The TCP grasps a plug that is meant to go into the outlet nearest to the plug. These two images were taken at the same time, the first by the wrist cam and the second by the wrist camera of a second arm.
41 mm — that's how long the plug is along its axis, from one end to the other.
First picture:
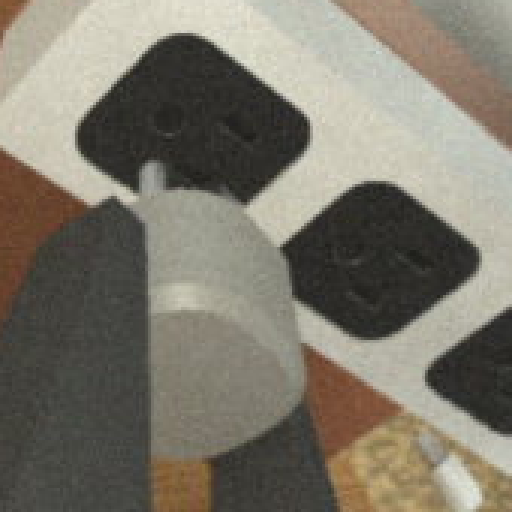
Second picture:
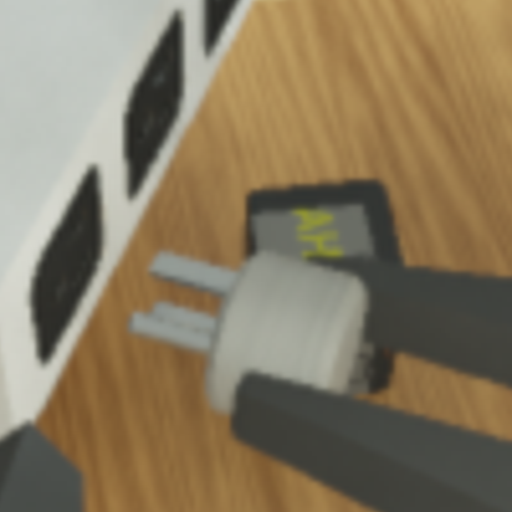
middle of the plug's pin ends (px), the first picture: [177, 195]
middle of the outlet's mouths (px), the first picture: [193, 138]
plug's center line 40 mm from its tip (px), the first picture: [184, 384]
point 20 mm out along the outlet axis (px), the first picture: [197, 208]
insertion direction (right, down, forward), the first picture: [-0.01, -0.56, 0.83]
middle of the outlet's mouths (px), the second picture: [69, 266]
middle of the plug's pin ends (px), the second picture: [142, 304]
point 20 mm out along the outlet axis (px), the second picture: [165, 294]
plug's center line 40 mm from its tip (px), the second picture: [340, 360]
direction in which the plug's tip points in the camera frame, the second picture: [-0.94, -0.28, 0.20]
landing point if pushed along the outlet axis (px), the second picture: [65, 281]
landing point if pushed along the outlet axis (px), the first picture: [176, 139]
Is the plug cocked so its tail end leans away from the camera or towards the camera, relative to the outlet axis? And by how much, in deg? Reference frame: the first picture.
0°
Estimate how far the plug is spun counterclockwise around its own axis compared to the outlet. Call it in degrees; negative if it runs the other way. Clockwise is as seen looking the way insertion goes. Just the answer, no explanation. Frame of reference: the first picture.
-12
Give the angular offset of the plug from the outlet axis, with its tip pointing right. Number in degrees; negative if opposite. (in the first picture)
-1
